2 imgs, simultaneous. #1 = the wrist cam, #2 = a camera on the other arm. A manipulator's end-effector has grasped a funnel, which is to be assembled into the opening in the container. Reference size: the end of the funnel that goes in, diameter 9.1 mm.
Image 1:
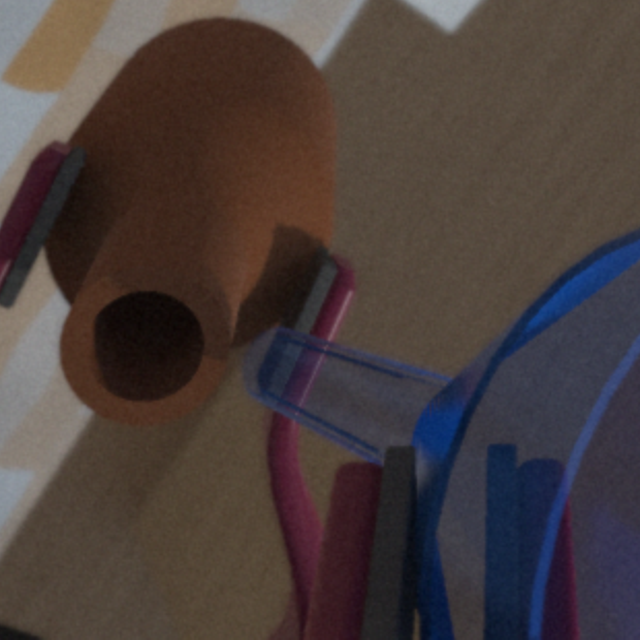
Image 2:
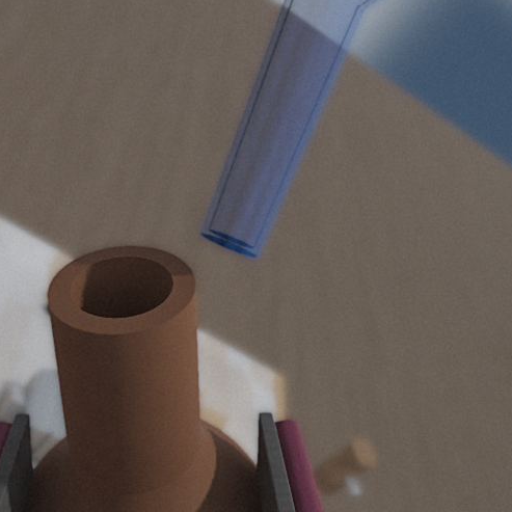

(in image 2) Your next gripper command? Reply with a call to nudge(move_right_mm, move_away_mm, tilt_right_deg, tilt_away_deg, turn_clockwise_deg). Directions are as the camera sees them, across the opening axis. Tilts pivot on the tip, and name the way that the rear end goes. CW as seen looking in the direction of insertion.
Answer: nudge(-12.3, -3.8, -24, -22, 0)
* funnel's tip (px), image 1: (274, 365)
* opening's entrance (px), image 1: (145, 346)
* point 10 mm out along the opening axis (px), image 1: (129, 392)
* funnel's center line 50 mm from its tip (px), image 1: (615, 507)
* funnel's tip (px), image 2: (228, 245)
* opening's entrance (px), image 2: (121, 285)
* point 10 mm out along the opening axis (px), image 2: (115, 206)
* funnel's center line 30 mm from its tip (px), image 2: (324, 3)
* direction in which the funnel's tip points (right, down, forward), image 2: [-0.37, 0.93, 0.01]
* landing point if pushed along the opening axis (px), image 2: (228, 260)
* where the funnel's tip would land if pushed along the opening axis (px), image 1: (275, 356)
